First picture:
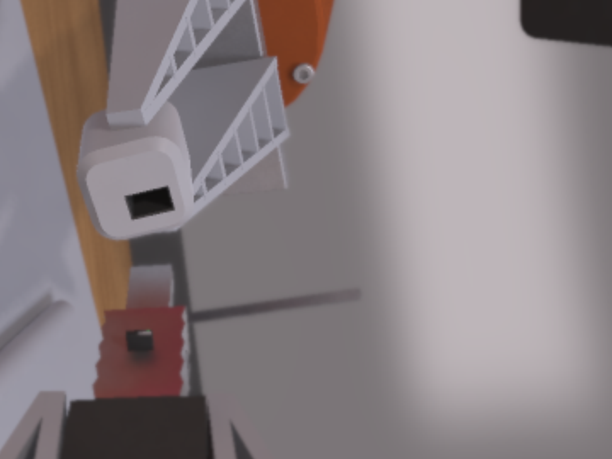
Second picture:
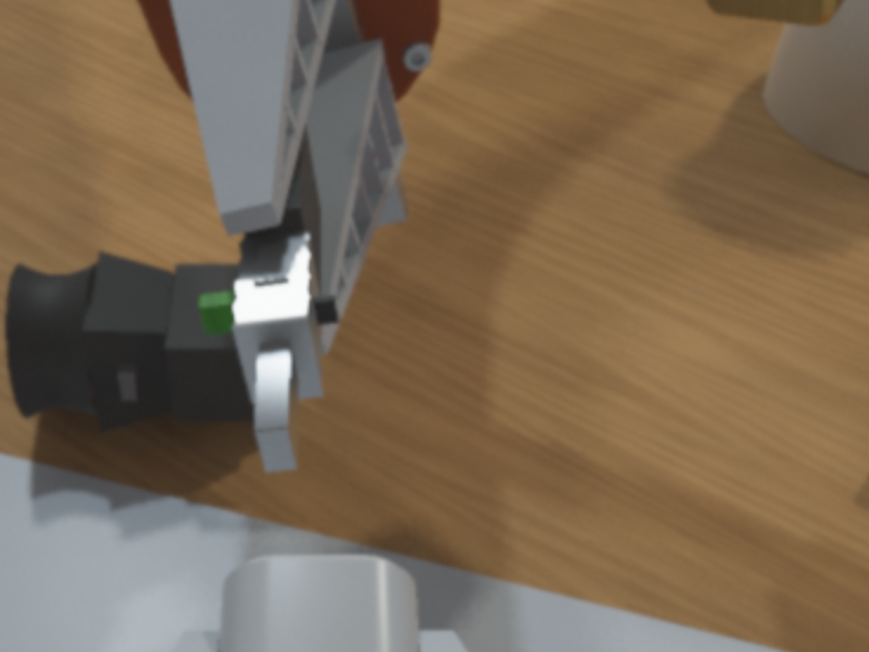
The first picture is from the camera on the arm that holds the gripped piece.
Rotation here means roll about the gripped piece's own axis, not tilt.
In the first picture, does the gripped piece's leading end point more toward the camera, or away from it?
away
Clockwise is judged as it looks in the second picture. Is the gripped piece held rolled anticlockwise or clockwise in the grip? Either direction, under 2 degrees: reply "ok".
clockwise
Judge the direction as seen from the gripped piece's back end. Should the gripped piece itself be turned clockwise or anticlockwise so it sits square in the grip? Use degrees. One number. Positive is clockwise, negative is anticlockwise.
+7
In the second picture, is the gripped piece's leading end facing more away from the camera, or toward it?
toward
